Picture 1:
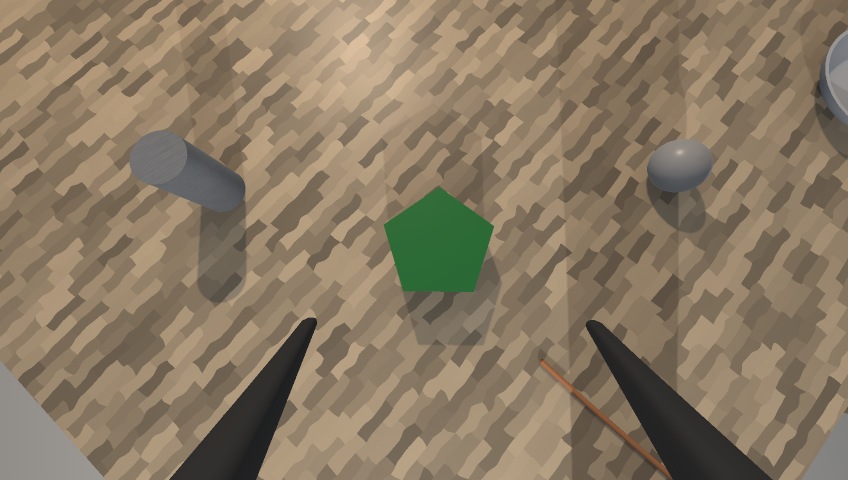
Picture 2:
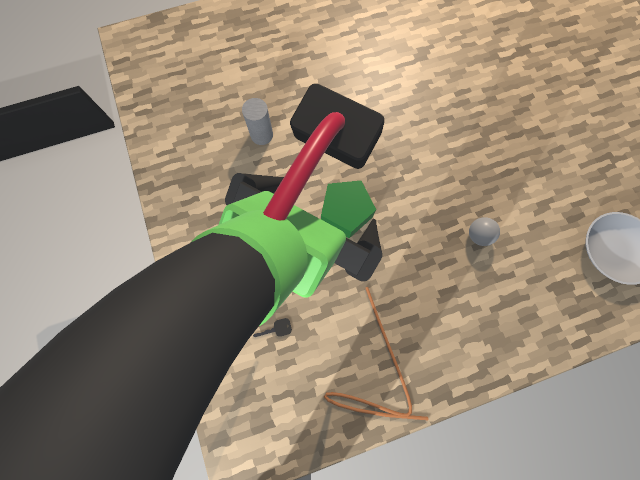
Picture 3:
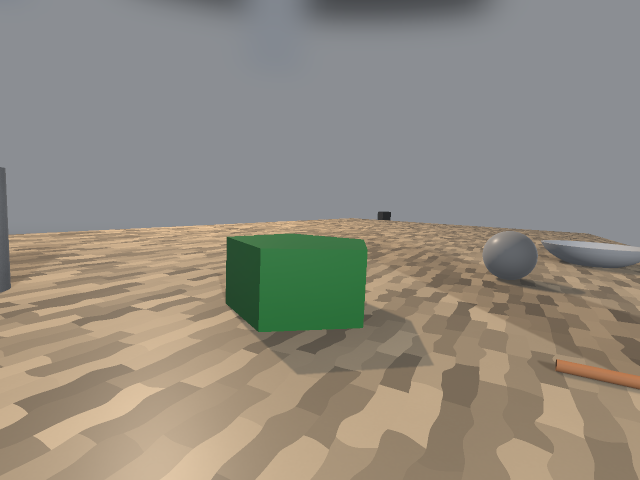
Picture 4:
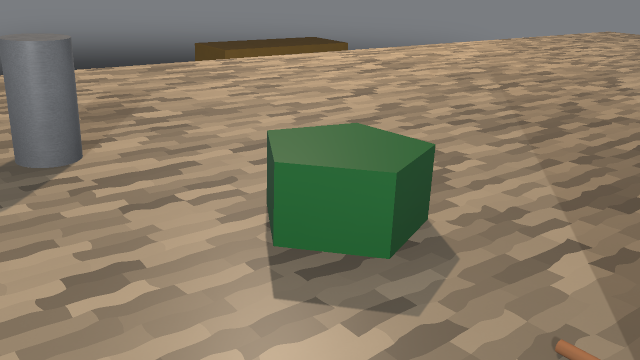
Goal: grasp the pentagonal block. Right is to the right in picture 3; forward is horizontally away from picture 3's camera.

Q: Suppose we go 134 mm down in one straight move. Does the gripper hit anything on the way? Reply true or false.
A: false
